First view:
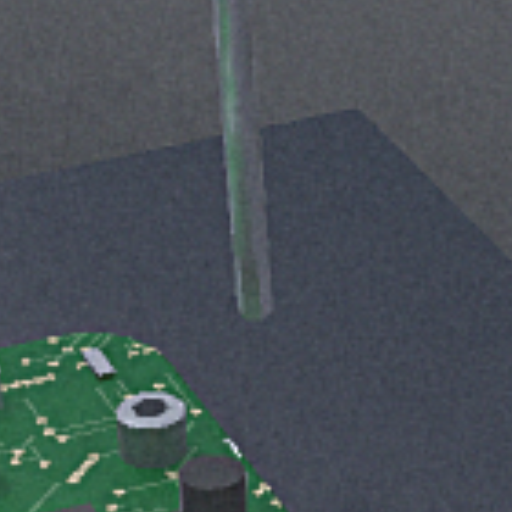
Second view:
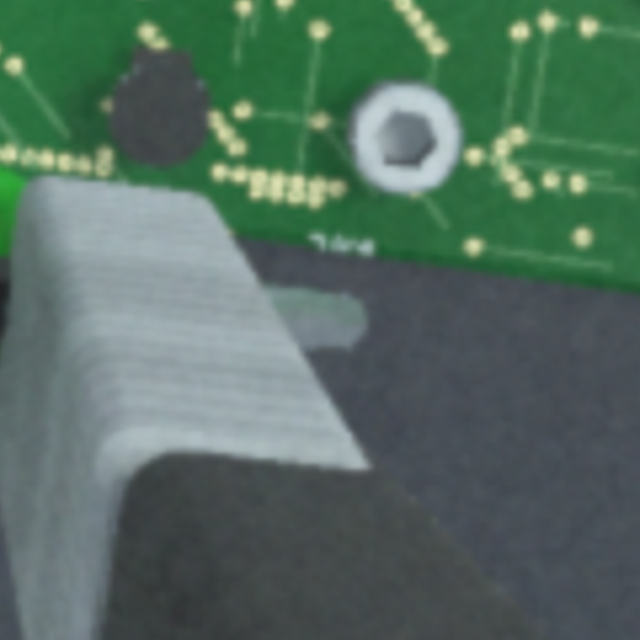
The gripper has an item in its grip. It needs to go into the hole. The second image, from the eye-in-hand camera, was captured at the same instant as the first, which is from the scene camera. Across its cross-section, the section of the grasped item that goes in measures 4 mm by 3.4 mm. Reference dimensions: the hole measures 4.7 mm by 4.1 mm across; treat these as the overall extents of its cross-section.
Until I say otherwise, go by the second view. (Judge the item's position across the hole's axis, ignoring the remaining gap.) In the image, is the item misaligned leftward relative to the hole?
Yes
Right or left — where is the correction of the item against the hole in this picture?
Right
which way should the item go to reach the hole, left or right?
right
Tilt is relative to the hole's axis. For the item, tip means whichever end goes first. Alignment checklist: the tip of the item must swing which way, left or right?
left
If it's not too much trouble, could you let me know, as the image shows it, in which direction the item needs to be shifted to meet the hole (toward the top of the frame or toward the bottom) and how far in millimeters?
Toward the top of the frame, 11 mm
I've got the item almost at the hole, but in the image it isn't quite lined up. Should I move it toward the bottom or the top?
top
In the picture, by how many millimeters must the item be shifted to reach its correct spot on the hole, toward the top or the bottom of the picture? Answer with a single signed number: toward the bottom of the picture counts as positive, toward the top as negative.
-11 mm
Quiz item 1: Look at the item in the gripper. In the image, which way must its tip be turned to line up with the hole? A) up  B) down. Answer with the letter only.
A
